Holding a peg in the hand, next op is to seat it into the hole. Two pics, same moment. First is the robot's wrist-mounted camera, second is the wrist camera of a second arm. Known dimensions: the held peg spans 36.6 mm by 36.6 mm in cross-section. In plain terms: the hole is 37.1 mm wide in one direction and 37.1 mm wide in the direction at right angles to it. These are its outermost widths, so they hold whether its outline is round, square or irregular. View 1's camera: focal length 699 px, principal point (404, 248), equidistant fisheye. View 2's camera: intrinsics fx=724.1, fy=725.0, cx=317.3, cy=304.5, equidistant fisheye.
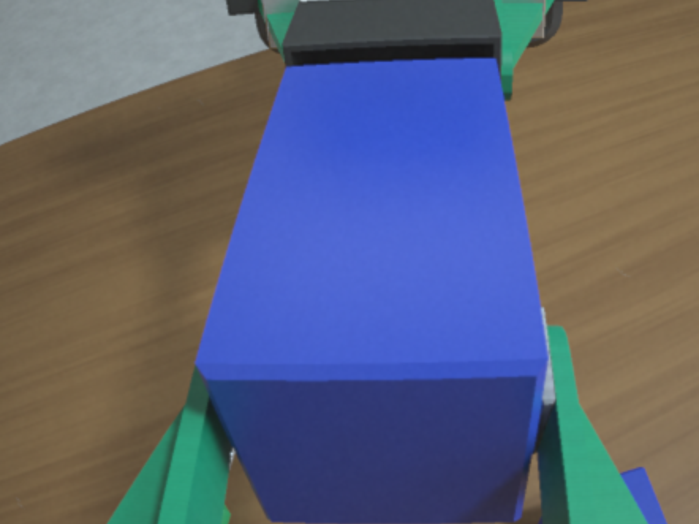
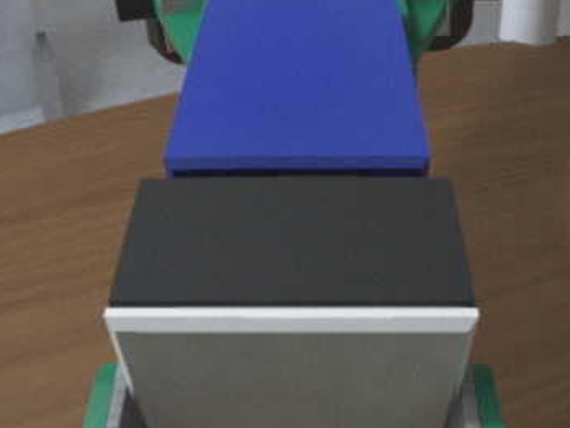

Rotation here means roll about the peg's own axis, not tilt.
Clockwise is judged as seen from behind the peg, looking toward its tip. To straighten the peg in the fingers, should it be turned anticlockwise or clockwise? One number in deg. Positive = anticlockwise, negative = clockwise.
-3.5
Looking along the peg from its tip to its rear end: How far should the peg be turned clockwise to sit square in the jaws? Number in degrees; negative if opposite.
-3.5
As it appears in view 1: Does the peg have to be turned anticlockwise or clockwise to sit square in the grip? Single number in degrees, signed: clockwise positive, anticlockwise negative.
+3.5
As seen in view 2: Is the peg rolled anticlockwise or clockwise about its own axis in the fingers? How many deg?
clockwise, 3.5°
